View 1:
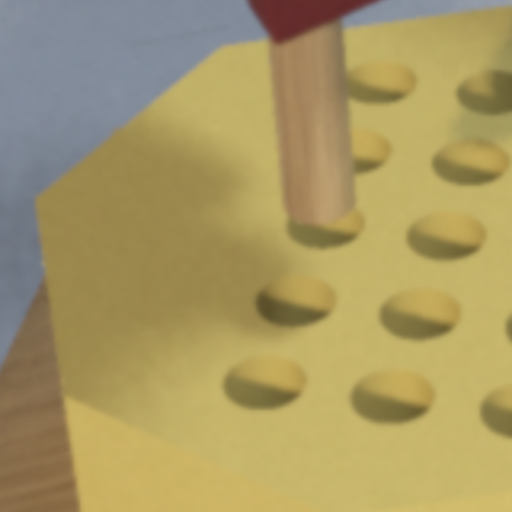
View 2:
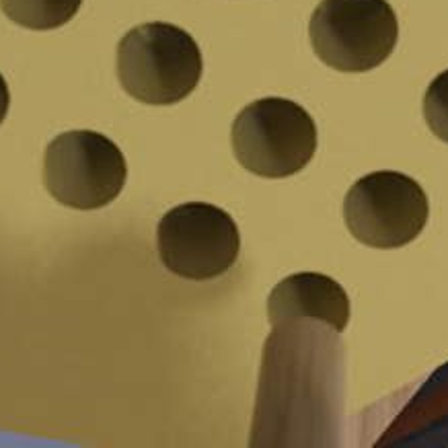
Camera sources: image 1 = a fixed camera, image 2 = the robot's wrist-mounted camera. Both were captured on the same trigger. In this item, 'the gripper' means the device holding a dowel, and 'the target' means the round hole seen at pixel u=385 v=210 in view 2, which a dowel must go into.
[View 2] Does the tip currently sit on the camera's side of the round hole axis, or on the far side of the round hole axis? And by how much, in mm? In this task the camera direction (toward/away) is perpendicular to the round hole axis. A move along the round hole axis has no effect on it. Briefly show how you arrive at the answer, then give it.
View 2: tip at (305, 352), round hole at (385, 210)
View 1: tip at (319, 207), round hole at (392, 396)
Let g be the gap along the axis, d the offset away from view 2's camera, and s the offset to the right in view 2
s ≈ -9.1 mm
In view 2 it looks 12.3 mm out along the axis: 0.44 g + 0.9 d + 0.06 s = 12.3
In view 1 it looks 21.4 mm out along the axis: 0.76 g - 0.26 d - 0.6 s = 21.4
Solving: g = 22.2 mm, d = 3.4 mm
Answer: Far side, 3.4 mm
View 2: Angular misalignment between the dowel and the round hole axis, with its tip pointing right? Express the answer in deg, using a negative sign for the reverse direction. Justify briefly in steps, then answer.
Tip at (305, 352)
10 mm back along its center line: (299, 413)
If it were straight, that would be at (305, 414)
The difference has a component of 5.3 px left
At about 11.38 px/mm, that's 5.3 / 11.38 = 0.5 mm
Its rear end leans asin(0.5 / 10) = 3° that way, so its tip points right
Answer: 3
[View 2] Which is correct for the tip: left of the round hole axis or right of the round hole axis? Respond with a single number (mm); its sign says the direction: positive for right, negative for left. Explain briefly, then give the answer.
Tip at (305, 352), round hole at (385, 210)
Gap along the axis ≈ 22.3 mm
Pushed straight in, it lands at (305, 242)
Its miss has a component of 82.1 px left
Scale that way ≈ 9.06 px/mm
Offset = 82.1 / 9.06 = 9.1 mm
Answer: -9.1
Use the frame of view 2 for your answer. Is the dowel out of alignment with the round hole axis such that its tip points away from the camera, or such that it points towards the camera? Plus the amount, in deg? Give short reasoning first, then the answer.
Tip at (305, 352)
10 mm back along its center line: (299, 413)
If it were straight, that would be at (305, 414)
The difference has a component of 1.6 px towards the camera
At about 9.94 px/mm, that's 1.6 / 9.94 = 0.2 mm
Its rear end leans asin(0.2 / 10) = 1° that way, so its tip points away from the camera
Answer: Away, 1 degree
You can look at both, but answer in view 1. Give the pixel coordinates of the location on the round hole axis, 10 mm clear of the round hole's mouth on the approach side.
(388, 328)
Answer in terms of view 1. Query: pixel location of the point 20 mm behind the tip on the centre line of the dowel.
(307, 53)
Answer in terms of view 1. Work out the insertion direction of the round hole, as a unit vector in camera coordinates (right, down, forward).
[0.07, 0.78, 0.62]
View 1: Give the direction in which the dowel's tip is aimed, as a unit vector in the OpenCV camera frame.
[0.08, 0.81, 0.58]
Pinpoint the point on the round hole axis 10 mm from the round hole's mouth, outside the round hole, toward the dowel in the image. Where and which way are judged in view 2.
(391, 253)
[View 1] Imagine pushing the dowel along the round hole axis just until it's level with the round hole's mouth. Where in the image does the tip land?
(331, 360)
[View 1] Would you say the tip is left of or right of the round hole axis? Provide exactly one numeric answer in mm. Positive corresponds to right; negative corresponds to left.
-6.6
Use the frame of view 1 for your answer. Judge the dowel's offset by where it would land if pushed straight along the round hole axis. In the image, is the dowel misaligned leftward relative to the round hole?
Yes
